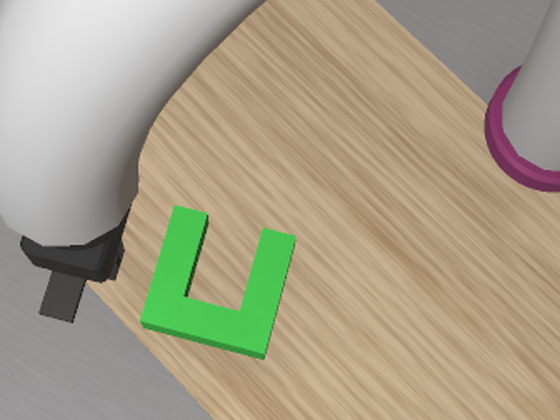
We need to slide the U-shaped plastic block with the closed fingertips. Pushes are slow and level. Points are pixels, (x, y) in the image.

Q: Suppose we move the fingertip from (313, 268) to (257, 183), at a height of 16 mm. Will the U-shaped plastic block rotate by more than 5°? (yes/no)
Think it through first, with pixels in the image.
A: In the image, it goes mostly up.
The center of mass is at (217, 290).
The push's line passes right of the center of mass.
Pushing up, right of the center of mass, turns it counterclockwise.
Answer: yes
